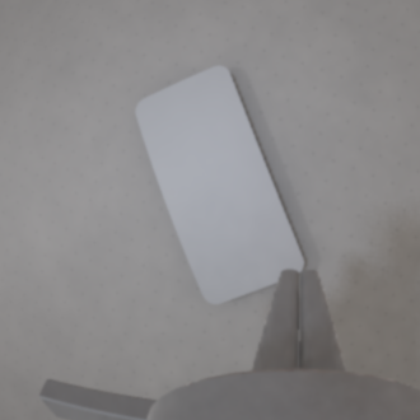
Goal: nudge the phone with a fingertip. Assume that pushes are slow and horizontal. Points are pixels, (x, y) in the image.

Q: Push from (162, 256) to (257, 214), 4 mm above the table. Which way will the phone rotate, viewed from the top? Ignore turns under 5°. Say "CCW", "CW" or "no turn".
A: CCW
